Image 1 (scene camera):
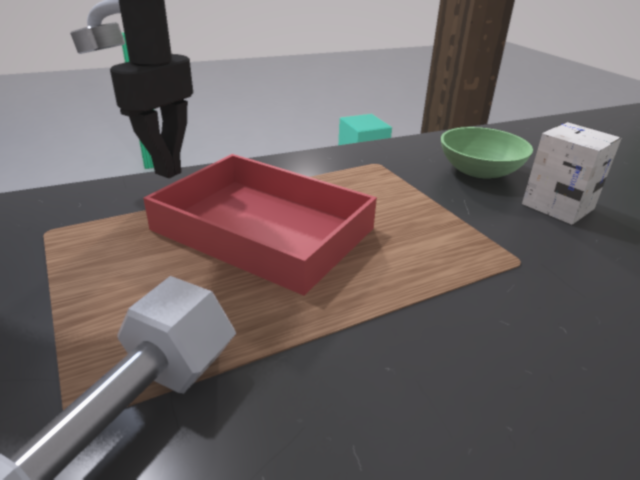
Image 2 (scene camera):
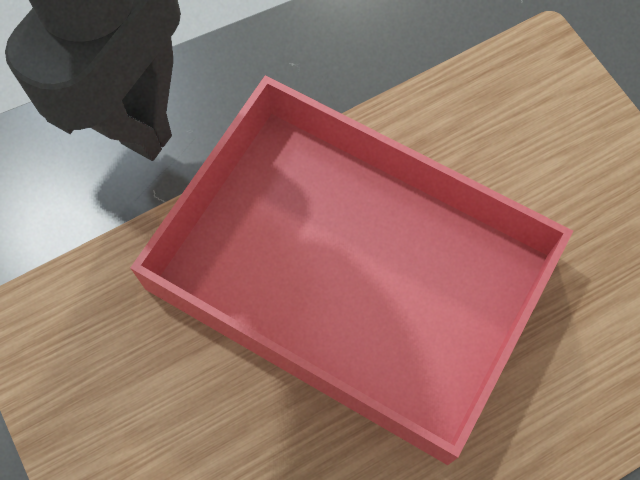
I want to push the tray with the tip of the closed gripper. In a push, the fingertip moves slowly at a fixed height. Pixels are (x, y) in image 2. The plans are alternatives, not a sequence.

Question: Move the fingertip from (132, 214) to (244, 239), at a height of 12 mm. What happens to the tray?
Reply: It slides along with almost no turn.

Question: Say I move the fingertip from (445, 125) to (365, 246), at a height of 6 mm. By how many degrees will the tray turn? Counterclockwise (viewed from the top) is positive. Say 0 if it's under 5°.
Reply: 0

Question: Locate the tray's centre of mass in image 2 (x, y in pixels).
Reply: (351, 265)

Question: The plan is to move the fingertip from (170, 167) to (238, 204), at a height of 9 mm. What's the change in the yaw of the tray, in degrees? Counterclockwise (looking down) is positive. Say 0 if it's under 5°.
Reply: 0

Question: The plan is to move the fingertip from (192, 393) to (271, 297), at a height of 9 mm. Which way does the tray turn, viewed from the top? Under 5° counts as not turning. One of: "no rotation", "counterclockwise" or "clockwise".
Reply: clockwise

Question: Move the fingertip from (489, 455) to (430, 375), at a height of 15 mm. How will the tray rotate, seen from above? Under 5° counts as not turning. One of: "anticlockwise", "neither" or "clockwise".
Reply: neither

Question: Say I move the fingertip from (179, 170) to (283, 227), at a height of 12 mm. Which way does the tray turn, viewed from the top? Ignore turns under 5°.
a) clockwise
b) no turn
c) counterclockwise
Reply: b

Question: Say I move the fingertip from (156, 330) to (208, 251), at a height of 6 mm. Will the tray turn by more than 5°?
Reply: Yes

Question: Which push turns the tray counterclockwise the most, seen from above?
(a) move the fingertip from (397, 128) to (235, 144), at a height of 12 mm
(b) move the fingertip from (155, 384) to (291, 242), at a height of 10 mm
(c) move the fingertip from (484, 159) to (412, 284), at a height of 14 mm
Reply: (a)

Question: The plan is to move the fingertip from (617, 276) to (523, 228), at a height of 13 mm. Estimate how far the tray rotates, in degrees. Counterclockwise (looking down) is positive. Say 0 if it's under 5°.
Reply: 9
